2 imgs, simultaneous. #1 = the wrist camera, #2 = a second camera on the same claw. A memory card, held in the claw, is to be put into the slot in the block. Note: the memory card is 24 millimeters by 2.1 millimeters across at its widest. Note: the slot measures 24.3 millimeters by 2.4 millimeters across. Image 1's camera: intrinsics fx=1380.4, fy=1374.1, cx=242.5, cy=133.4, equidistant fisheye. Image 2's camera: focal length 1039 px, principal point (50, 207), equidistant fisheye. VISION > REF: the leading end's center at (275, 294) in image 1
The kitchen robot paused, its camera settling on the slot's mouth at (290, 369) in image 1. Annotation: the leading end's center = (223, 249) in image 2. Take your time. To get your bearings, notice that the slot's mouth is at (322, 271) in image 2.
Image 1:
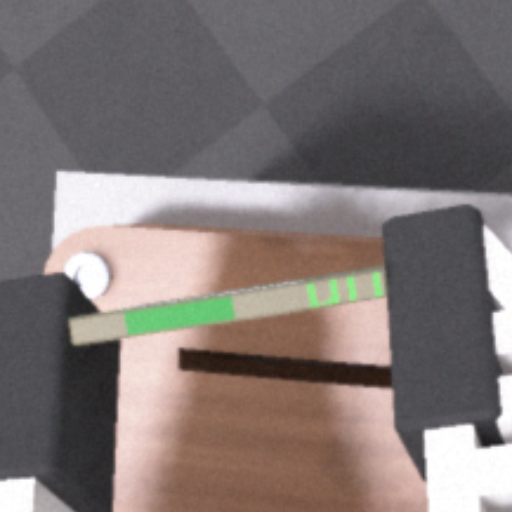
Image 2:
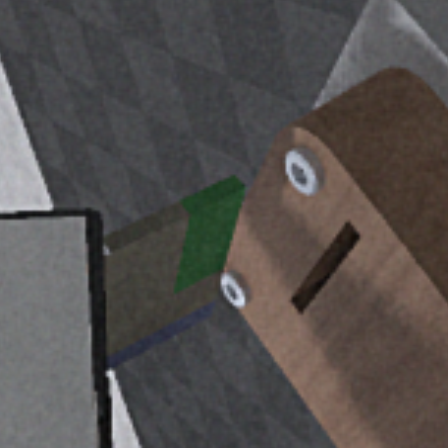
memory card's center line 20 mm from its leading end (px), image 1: (247, 302)
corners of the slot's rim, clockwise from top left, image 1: (178, 347), (408, 367), (406, 390), (177, 370)
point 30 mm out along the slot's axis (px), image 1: (209, 413)
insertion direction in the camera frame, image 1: [0.26, 0.04, 0.97]
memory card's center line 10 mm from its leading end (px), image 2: (152, 286)
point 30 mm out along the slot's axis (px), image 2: (108, 409)
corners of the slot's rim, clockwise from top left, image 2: (348, 219), (361, 237), (300, 315), (289, 300)
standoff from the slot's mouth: 8 mm
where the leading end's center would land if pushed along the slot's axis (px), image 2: (279, 214)
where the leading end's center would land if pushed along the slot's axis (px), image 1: (295, 288)

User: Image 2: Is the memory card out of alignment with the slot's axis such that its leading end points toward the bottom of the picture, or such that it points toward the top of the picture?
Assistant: down

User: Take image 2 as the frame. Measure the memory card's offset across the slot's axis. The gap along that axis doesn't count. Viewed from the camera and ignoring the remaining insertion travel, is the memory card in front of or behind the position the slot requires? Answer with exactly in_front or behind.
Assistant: behind

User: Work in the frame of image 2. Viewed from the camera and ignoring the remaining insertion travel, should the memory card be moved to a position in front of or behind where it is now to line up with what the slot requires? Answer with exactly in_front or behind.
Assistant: in_front

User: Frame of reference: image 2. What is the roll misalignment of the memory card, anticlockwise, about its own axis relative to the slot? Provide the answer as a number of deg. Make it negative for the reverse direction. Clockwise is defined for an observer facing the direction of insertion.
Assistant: 12.9

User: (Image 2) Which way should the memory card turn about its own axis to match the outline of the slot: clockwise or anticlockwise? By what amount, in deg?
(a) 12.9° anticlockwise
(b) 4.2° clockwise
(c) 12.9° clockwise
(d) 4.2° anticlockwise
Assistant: c

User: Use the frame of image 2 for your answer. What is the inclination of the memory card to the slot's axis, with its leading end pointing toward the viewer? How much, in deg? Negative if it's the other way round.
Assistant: -6.1

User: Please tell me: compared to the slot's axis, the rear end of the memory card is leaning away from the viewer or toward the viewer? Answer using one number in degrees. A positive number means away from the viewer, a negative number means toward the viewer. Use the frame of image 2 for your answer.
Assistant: -6.1

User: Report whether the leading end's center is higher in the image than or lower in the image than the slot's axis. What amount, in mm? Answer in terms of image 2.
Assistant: 8 mm higher

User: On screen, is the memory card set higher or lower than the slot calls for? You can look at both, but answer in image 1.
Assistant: higher

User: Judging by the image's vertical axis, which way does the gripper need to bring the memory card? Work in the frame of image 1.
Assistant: Down
